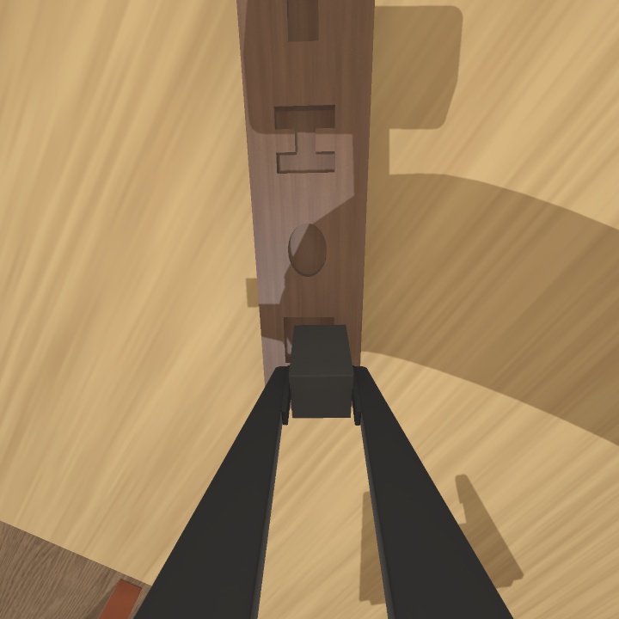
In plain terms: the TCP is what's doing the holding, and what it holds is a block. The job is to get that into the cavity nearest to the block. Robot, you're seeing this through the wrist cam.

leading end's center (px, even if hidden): (320, 344)
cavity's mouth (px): (309, 340)
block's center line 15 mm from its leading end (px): (320, 369)
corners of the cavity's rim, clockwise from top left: (283, 317), (334, 317), (333, 362), (285, 362)
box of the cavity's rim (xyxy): [283, 317, 334, 362]
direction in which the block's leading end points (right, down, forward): [0.01, -0.52, 0.85]
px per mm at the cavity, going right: 2.3
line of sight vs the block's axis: 38 deg
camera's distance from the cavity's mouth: 13.1 cm
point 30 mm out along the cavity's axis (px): (306, 376)
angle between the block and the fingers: 2 deg
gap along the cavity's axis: 3.8 mm
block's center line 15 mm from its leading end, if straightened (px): (320, 361)
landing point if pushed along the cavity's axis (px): (320, 341)

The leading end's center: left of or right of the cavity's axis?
right

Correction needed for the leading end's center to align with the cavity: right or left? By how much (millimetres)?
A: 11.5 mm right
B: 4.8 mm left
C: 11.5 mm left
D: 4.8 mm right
B

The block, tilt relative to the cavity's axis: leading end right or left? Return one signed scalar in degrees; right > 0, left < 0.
-1

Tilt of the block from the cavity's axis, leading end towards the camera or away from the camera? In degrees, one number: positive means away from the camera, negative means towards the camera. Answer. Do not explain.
-13

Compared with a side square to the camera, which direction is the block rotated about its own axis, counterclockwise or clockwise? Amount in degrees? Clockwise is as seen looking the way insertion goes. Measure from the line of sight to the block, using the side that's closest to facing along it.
1 deg clockwise
